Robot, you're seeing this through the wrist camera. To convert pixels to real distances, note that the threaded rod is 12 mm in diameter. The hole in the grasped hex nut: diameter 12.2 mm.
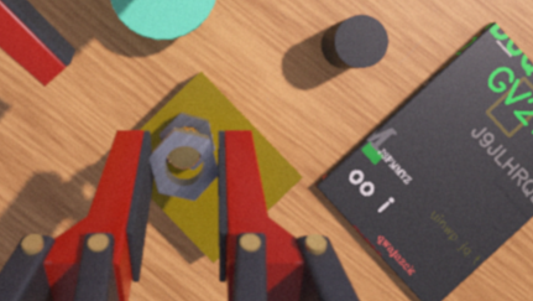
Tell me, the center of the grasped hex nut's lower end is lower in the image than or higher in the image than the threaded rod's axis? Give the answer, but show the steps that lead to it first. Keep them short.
Leading end at (184, 160), threaded rod at (183, 151)
Gap along the axis ≈ 5.5 mm
Pushed straight on, it lands at (185, 157)
Its miss has a component of 5.7 px toward the bottom of the picture
Scale that way ≈ 2.99 px/mm
Offset = 5.7 / 2.99 = 1.9 mm
Final answer: lower
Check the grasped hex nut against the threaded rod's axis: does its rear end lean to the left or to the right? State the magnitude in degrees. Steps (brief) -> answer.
Leading end at (184, 160)
10 mm back along its center line: (184, 165)
If it were straight, that would be at (182, 165)
The difference has a component of 1.6 px to the right
At about 3.28 px/mm, that's 1.6 / 3.28 = 0.5 mm
Its rear end leans asin(0.5 / 10) = 3° that way, so its leading end points to the left
Final answer: right, 3 deg
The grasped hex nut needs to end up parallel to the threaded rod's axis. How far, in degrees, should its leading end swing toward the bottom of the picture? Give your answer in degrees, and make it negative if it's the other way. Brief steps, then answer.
Leading end at (184, 160)
10 mm back along its center line: (184, 165)
If it were straight, that would be at (182, 165)
The difference has a component of 0.1 px toward the bottom of the picture
At about 3.29 px/mm, that's 0.1 / 3.29 = 0.0 mm
Its rear end leans asin(0.0 / 10) = 0° that way
Final answer: 0
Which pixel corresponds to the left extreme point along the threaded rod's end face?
(166, 151)
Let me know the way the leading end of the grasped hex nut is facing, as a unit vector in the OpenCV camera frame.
[-0.05, 0.01, 1.00]
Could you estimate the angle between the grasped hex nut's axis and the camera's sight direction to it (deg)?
9 deg
